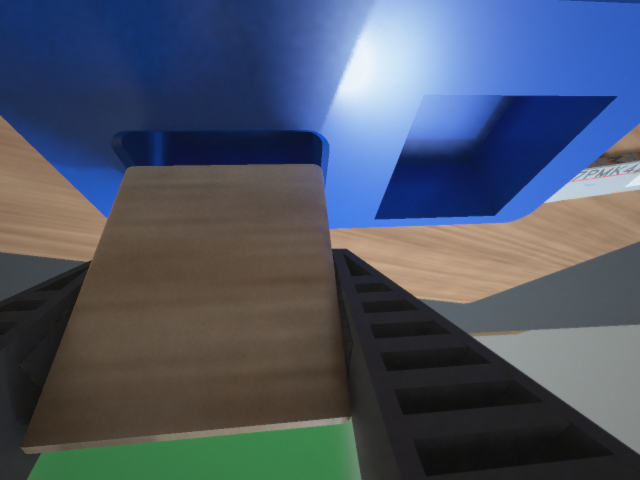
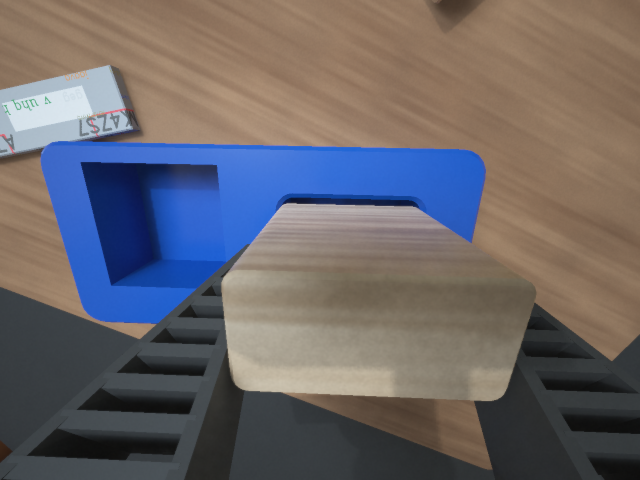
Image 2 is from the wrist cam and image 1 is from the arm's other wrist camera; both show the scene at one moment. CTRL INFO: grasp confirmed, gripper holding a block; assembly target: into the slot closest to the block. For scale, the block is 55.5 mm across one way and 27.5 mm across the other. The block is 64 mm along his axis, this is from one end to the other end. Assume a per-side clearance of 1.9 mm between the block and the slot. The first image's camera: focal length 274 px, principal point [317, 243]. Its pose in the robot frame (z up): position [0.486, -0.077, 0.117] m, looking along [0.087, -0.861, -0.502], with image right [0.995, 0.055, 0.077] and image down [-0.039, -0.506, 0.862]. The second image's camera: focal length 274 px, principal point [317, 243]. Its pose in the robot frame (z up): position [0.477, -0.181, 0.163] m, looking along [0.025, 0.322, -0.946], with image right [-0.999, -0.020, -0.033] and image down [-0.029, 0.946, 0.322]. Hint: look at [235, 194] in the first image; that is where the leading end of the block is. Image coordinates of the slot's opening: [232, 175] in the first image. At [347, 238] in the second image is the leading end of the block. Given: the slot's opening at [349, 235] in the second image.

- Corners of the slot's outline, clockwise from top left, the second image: [280, 197], [423, 201], [413, 270], [281, 266]
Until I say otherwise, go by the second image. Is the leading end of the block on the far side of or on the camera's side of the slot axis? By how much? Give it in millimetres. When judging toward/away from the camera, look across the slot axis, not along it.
Camera's side, 1 mm
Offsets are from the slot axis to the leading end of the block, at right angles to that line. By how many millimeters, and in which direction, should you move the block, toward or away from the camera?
1 mm away from the camera
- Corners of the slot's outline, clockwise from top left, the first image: [110, 136], [324, 135], [318, 203], [160, 207]
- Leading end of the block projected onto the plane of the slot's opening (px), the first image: [236, 178]
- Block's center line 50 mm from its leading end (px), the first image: [219, 360]
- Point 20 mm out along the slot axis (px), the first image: [227, 225]
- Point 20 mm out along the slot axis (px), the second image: [353, 251]
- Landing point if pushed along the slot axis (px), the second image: [346, 233]
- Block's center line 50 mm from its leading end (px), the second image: [363, 303]
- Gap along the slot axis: 7 mm
